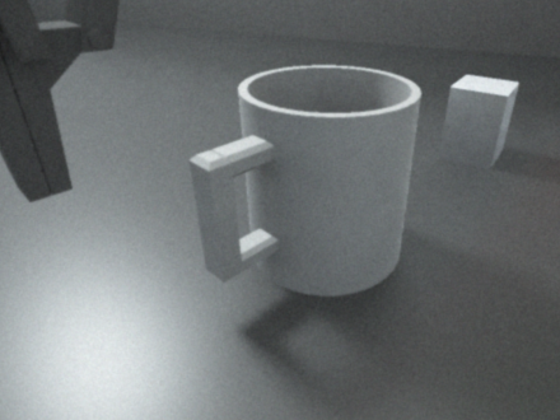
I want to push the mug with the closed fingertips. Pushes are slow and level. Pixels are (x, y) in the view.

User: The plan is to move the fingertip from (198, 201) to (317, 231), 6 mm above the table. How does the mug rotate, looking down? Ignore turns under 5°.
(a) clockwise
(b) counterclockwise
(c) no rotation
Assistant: a
